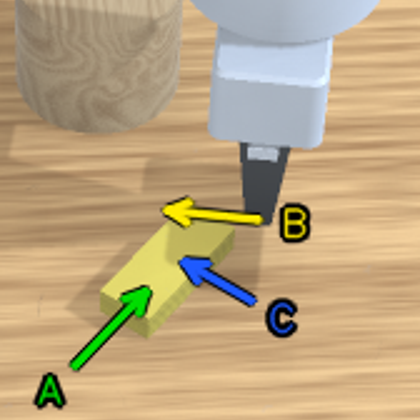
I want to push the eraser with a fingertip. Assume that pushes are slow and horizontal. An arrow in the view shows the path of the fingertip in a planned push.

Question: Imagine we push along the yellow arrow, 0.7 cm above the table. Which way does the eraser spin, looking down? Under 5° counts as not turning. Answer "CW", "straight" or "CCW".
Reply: CCW
